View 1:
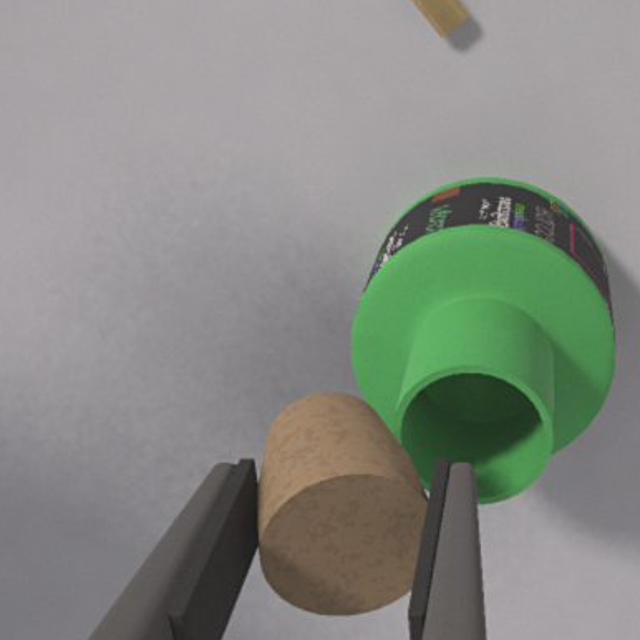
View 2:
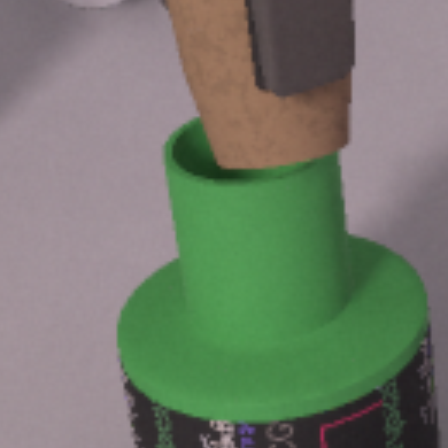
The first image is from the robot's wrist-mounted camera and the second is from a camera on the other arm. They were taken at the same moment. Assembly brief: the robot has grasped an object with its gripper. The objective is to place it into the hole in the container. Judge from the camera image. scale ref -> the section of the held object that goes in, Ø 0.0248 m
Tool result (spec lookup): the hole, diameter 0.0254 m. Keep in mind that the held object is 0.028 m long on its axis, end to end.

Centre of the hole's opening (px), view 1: [472, 437]
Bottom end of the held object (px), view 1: [327, 443]
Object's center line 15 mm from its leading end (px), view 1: [339, 495]
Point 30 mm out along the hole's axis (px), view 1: [460, 534]
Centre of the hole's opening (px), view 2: [249, 142]
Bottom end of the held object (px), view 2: [283, 151]
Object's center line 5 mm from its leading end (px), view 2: [278, 118]
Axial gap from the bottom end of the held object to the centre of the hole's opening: 9.9 mm
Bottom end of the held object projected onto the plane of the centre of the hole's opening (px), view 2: [290, 209]
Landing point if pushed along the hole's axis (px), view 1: [337, 414]
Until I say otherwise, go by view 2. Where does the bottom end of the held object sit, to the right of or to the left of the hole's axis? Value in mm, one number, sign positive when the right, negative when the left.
4.9
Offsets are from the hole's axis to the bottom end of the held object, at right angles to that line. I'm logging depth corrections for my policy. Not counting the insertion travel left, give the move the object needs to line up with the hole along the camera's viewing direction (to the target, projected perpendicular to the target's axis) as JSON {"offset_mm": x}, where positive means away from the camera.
{"offset_mm": 23.3}
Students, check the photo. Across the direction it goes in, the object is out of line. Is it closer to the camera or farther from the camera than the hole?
Closer
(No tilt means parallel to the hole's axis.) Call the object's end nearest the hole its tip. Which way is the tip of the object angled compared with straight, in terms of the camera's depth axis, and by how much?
Toward the camera, 17.1°
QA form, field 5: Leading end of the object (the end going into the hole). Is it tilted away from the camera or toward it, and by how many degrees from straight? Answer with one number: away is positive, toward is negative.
-17.1°
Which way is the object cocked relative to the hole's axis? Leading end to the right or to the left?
Right
